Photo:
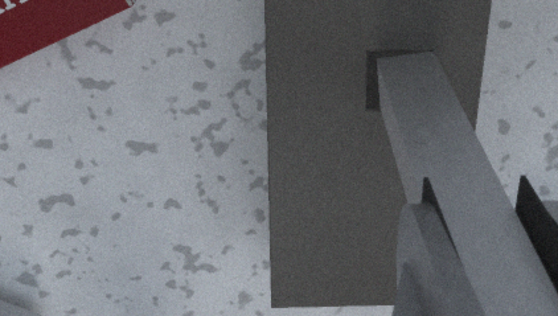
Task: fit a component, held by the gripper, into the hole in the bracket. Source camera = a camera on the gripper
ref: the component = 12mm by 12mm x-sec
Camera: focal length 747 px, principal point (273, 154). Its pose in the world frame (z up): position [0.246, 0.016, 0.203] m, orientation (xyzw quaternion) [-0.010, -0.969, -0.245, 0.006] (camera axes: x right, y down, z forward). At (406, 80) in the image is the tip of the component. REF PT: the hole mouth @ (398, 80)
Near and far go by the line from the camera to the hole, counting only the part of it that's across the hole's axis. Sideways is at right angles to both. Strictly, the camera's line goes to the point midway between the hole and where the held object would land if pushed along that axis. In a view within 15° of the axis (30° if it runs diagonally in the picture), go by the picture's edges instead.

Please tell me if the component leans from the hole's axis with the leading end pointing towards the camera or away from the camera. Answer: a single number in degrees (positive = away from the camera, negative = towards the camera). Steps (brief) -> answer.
Leading end at (406, 80)
50 mm back along its center line: (456, 209)
If it were straight, that would be at (460, 203)
The difference has a component of 3.4 px away from the camera
At about 5.24 px/mm, that's 3.4 / 5.24 = 0.6 mm
Its back end leans asin(0.6 / 50) = 1° that way, so its leading end points towards the camera
Answer: -1
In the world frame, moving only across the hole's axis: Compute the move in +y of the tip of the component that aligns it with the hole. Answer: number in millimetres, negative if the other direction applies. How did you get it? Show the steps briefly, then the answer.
Move right ≈ -1.6 mm, along [-0.91, -0.42, 0.00]
Move away from the camera ≈ 0.2 mm, along [-0.42, 0.91, 0.00]
y: -1.6 × -0.42 + 0.2 × 0.91 = 0.9 mm
Answer: 0.9
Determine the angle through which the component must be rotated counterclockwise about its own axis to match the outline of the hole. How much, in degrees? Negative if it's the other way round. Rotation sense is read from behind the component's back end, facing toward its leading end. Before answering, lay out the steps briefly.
Across its leading end, its midline runs from (378, 84) to (434, 77)
Matched to the hole, that would run from (378, 81) to (434, 80)
So it's rolled about 7° counterclockwise
Answer: -7
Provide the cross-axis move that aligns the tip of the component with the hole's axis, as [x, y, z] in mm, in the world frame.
[1.4, 0.8, 0.0]
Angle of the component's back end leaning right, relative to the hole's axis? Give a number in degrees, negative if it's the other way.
-1
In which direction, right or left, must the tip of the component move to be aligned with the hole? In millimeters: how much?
left, 1.6 mm
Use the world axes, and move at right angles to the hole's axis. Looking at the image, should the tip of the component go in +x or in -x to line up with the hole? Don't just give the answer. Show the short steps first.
Move right ≈ -1.6 mm, along [-0.91, -0.42, 0.00]
Move away from the camera ≈ 0.2 mm, along [-0.42, 0.91, 0.00]
x: -1.6 × -0.91 + 0.2 × -0.42 = 1.4 mm
Answer: +x
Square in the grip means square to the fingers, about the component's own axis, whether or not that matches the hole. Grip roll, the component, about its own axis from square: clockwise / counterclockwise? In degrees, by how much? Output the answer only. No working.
counterclockwise, 7°
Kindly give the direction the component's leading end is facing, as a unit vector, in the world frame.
[-0.01, -0.02, -1.00]
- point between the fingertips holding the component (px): (466, 236)
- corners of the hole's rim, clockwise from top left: (368, 51), (432, 50), (427, 108), (365, 110)
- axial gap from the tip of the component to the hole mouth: 1.9 mm
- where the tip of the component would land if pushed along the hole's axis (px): (404, 77)
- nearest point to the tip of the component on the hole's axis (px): (399, 84)
